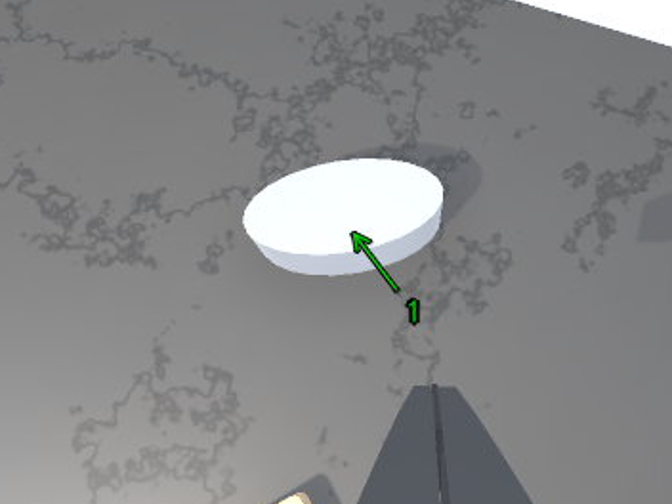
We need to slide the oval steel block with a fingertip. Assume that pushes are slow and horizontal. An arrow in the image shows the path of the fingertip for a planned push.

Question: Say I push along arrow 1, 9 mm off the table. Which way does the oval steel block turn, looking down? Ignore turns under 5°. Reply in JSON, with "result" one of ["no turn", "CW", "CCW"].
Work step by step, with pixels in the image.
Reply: The push goes from (396, 289) to (354, 234).
In the image, it goes mostly up.
The center of mass is at (347, 219). Projected to the push's height, it's at (349, 225).
The push's line passes through the center of mass.
Pushing up, through the center of mass, slides it with almost no turn.
Answer: {"result": "no turn"}
